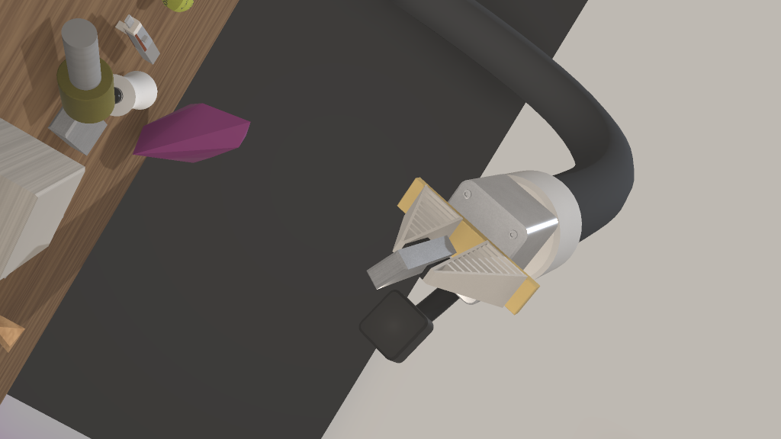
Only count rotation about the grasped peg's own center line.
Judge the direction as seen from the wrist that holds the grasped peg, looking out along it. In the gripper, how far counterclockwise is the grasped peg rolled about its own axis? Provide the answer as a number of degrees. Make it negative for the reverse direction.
20

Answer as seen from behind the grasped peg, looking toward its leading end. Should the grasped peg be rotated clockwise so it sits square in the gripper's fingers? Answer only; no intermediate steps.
Yes

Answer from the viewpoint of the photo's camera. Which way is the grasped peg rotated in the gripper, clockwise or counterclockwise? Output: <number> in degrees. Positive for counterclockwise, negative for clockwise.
-20
